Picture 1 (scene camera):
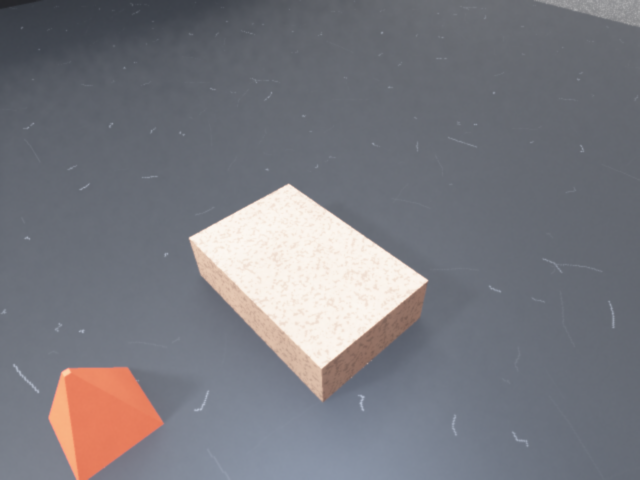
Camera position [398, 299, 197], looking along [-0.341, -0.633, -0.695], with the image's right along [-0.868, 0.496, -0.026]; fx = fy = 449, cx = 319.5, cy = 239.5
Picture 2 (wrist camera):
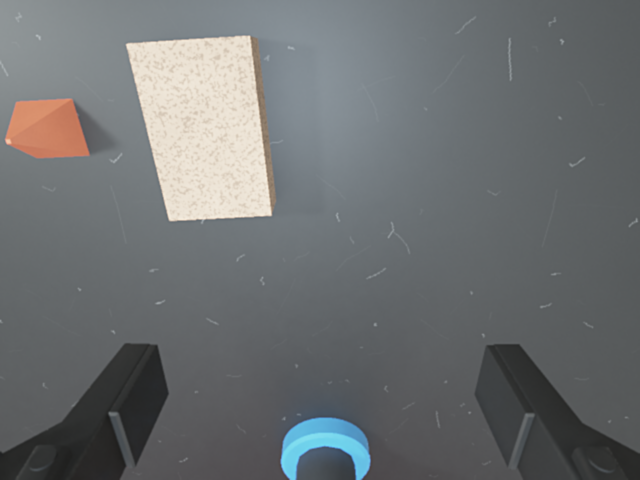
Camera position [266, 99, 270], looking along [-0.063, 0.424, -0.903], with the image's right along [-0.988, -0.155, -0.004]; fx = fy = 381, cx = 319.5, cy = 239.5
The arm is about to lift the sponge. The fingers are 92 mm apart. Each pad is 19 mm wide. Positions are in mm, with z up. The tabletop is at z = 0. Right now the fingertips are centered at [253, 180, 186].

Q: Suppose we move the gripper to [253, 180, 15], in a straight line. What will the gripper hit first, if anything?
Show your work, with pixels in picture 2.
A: Path of the gripper's tip: [321, 369] to [321, 188]
Height above the table: 186 mm to 15 mm
After 156 mm, a finger hits the sponge at [250, 209].
Answer: The sponge

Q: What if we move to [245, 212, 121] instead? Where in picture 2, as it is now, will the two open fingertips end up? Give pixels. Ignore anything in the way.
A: [232, 322] and [422, 322]

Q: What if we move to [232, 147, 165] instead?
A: [255, 246] and [553, 246]

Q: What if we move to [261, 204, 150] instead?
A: [179, 345] and [407, 346]

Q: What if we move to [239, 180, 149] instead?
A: [237, 302] and [478, 302]
